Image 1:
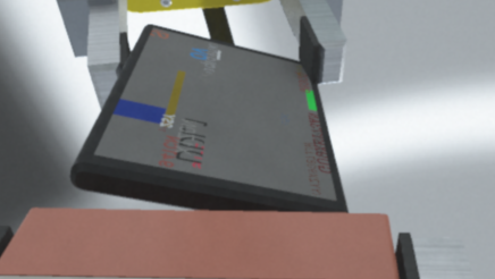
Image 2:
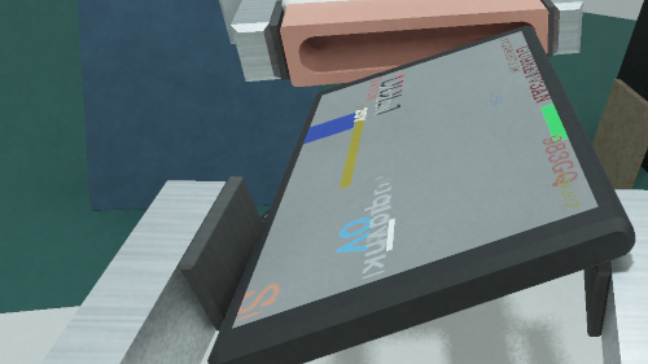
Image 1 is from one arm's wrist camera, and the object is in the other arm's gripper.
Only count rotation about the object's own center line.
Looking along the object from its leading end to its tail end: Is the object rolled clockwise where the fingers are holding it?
yes
